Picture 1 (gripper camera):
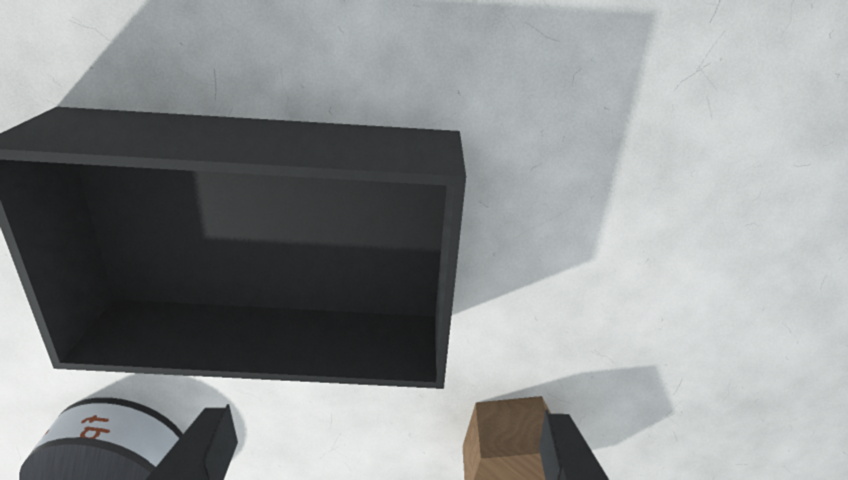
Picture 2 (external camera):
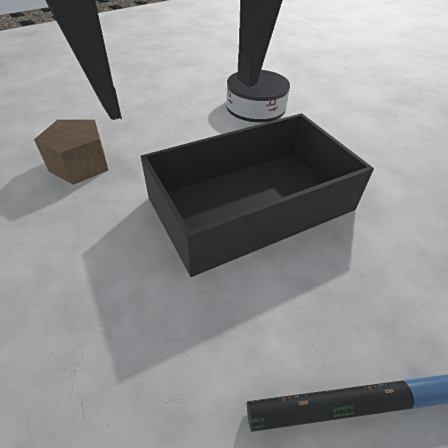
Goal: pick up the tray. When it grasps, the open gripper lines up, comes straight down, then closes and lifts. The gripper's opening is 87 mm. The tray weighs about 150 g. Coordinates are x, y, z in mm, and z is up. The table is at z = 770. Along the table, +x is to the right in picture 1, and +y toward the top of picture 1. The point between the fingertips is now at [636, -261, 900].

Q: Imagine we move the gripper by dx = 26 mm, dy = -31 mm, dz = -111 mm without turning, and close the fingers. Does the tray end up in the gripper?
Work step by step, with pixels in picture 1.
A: Open fingertips: [370, 287] and [549, 290]
Their height above the table: 19 mm
Way in: clear.
The fingers overlap it by 33 mm from their tips.
Width at the pads: 3 mm
Once gripped, the pads press on it head-on.
Weight: about 150 g
Center of mass: [259, 242], 90 mm horizontally from the middle of where it's gripped
The pads can hold that.
Answer: Yes.

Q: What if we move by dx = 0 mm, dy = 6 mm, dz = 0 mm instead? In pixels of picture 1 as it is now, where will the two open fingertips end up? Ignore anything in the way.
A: [230, 409] and [544, 414]

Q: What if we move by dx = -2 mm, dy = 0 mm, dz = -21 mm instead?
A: [247, 371] and [522, 376]

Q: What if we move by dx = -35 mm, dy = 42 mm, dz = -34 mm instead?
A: [129, 233] and [419, 237]

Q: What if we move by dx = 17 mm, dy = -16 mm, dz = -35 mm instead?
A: [319, 376] and [566, 380]

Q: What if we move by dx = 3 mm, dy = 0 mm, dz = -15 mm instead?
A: [259, 386] and [544, 391]

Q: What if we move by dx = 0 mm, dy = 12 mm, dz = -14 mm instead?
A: [242, 356] and [537, 361]
